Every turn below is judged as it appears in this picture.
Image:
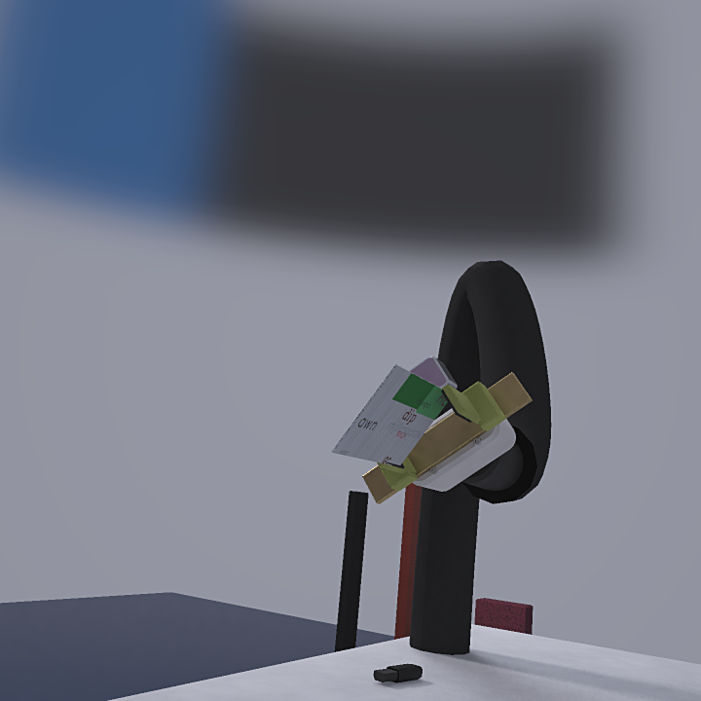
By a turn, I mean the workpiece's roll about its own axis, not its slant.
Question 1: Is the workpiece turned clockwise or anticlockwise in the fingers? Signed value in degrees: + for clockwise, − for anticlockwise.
-18.6
